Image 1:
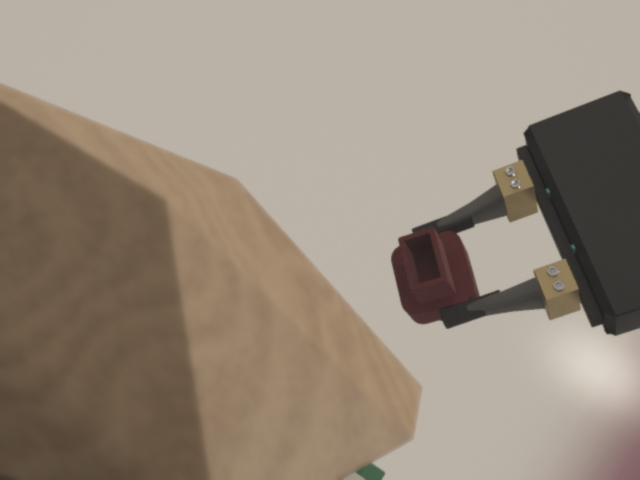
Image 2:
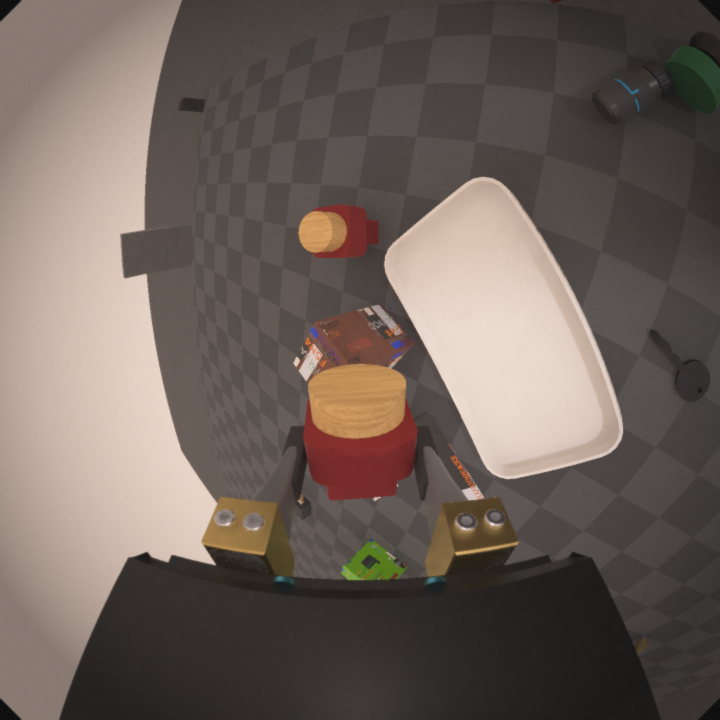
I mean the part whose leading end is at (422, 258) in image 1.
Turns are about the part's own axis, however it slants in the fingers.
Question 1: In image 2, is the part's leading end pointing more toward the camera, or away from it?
Away
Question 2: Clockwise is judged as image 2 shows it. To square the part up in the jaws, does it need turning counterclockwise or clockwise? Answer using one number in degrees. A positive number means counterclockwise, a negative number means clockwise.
-4
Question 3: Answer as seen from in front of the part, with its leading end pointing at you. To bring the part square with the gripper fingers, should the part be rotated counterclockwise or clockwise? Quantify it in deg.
4 degrees counterclockwise
